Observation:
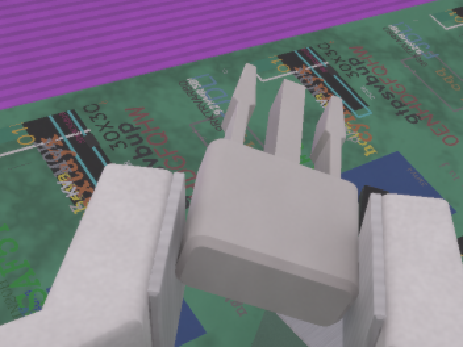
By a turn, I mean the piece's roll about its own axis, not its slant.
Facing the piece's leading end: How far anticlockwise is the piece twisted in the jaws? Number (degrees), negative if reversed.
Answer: +16

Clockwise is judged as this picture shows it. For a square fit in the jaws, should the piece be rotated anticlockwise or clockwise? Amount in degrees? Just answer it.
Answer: Anticlockwise, 16°

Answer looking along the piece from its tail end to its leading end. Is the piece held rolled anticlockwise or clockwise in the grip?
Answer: Clockwise
